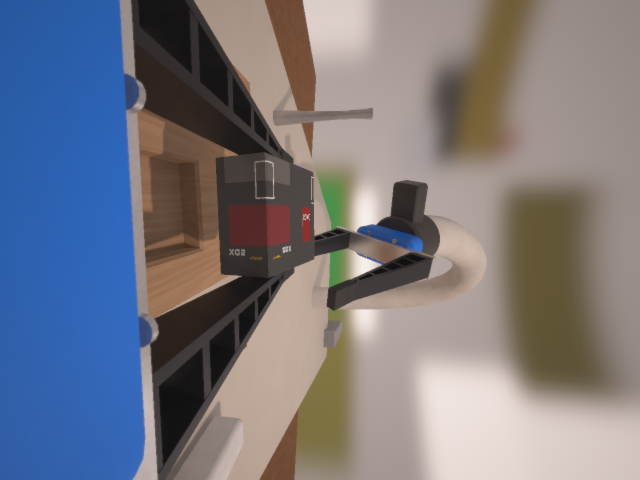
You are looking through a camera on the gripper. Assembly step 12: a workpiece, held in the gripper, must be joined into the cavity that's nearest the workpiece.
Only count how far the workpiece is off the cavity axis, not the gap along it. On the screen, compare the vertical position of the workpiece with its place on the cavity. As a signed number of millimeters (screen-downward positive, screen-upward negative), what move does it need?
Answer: -5.9 mm

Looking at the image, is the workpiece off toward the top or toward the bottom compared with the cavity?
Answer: It's off toward the bottom of the image.

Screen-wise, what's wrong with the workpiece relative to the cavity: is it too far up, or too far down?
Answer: It's too far down on the screen.

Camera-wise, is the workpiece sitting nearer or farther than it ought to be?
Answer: farther

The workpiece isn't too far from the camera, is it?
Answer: Yes, it is.

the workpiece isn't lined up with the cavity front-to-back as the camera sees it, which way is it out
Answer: back, away from the camera

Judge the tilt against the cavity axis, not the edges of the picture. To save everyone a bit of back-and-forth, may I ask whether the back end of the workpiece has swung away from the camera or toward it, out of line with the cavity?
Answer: Toward

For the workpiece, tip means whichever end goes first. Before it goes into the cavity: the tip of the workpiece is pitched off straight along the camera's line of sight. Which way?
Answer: Away from the lens

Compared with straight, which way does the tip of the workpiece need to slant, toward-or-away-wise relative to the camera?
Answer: Toward the camera

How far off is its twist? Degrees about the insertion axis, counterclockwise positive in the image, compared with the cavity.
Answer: -3

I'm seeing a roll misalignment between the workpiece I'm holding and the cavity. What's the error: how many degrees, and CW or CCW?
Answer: 3° CW
